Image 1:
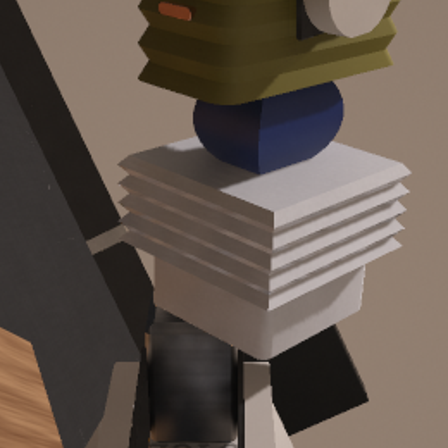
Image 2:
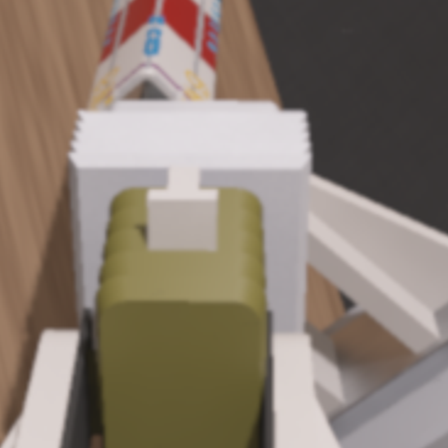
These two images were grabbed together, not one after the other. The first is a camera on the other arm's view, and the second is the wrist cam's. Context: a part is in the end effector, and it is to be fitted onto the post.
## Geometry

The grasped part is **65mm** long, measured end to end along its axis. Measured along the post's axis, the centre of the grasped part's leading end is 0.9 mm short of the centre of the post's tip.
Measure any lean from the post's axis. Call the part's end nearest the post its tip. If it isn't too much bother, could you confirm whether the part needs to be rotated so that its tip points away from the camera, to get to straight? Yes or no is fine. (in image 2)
No
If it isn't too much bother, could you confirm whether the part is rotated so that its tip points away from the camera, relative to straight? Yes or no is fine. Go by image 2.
Yes
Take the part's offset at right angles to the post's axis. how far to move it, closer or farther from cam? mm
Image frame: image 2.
farther, 7.4 mm
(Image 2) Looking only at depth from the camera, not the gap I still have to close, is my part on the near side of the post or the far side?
It's on the near side.
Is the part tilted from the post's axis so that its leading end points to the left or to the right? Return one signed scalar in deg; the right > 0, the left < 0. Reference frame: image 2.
-1
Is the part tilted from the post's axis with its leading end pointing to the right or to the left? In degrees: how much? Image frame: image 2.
1° left
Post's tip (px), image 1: (192, 303)
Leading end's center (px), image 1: (257, 305)
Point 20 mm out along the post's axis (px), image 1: (190, 200)
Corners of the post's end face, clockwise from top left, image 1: (158, 286), (229, 286), (229, 322), (152, 322)
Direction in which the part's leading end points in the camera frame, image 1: [-0.05, 0.90, 0.44]
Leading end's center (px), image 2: (194, 175)
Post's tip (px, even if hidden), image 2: (135, 203)
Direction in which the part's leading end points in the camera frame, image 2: [0.01, -0.48, 0.88]
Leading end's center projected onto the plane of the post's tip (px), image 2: (195, 172)
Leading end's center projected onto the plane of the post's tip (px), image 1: (257, 310)
